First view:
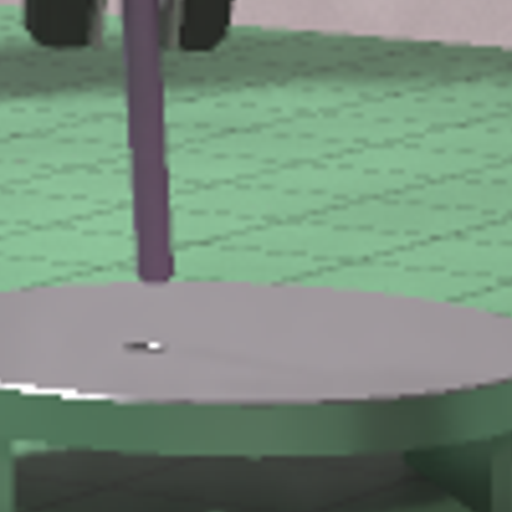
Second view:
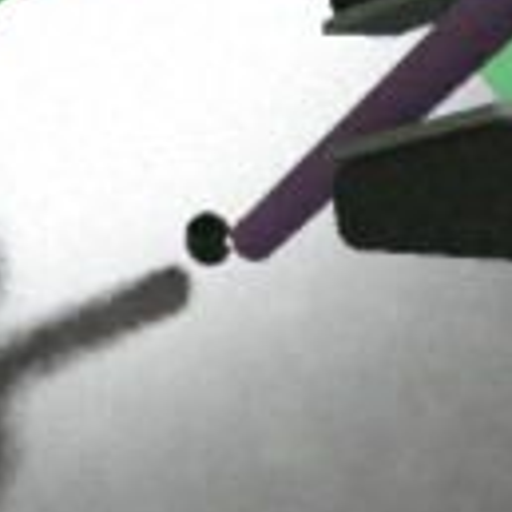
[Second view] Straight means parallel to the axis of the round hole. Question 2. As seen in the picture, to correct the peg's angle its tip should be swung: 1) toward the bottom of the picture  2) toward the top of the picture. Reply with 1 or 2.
2

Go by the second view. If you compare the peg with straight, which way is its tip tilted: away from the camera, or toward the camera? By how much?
Away from the camera, 9 degrees

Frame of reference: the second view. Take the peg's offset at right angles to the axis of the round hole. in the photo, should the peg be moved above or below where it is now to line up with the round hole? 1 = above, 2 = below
1

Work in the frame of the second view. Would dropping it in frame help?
No
